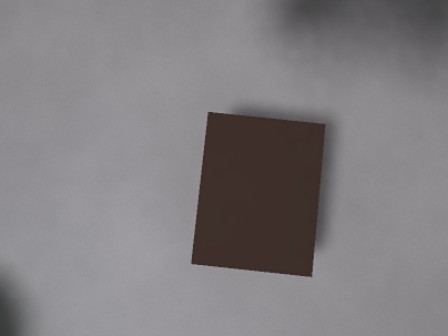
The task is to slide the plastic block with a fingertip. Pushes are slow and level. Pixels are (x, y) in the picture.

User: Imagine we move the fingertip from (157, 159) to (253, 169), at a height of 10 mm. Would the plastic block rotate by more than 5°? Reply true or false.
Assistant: true
